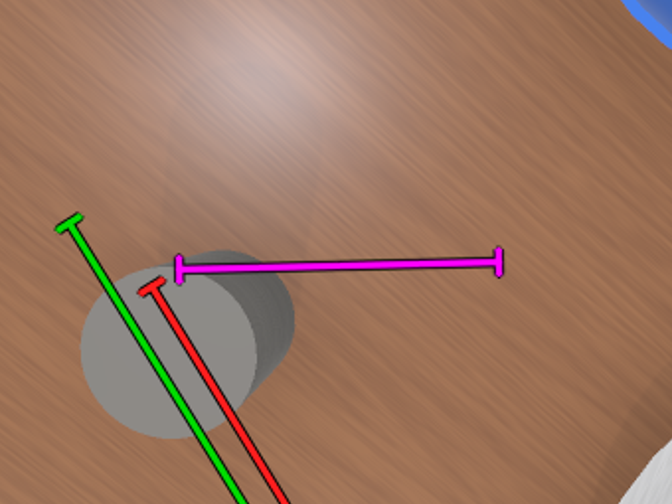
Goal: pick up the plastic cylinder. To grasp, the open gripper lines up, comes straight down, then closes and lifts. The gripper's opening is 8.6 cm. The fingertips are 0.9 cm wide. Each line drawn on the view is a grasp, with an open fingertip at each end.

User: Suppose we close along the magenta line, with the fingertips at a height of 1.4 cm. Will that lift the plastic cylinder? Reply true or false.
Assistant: false
